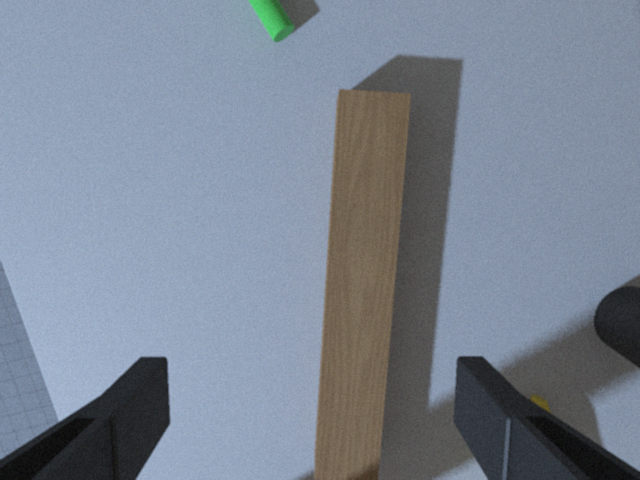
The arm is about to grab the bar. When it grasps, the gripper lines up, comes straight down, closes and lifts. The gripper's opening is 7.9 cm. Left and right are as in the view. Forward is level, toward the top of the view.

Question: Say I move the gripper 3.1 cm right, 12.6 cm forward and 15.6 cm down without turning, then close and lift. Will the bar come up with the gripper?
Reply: No
